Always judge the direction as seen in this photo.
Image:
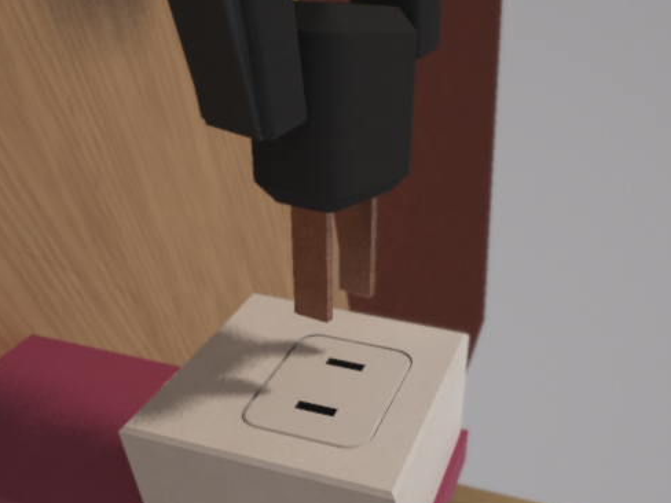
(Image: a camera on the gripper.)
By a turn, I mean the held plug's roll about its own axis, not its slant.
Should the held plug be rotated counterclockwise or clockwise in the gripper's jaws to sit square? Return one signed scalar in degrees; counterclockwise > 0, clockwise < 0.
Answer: -4
